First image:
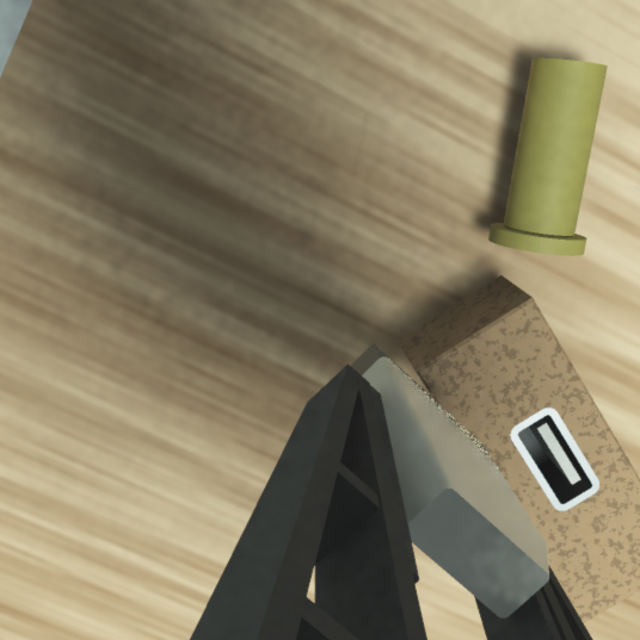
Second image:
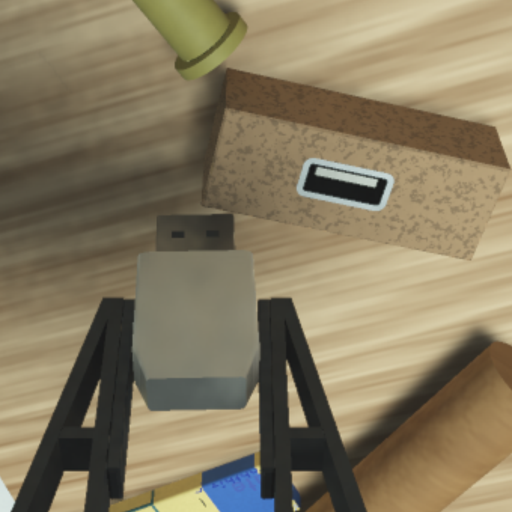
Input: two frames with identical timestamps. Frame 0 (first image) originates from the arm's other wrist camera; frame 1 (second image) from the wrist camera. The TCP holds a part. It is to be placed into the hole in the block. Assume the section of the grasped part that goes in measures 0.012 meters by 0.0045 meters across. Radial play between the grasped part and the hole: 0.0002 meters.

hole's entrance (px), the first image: x=555, y=460
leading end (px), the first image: x=393, y=385
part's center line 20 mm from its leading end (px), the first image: x=426, y=453
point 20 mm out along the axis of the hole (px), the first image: x=617, y=533
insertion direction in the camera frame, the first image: [-0.05, -0.25, 0.97]
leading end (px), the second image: x=195, y=225
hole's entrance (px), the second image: x=345, y=184
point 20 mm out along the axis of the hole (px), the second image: x=354, y=257
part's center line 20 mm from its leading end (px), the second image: x=196, y=302
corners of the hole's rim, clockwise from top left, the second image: x=310, y=162, x=388, y=179, x=378, y=206, x=301, y=190
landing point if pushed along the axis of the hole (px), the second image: x=195, y=224
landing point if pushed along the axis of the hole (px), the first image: x=392, y=384
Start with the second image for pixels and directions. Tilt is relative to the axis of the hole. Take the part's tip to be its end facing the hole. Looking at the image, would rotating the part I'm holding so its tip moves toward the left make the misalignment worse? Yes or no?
Yes
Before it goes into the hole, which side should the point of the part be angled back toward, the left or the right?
It should be angled back toward the right.
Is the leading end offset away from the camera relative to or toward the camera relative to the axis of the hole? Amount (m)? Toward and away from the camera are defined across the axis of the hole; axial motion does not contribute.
away, 0.0061 m
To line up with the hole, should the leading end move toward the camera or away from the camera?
toward
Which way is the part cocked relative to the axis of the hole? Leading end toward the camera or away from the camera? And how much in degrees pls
toward, 1°
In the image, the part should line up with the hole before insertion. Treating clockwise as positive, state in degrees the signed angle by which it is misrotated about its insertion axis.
-13°
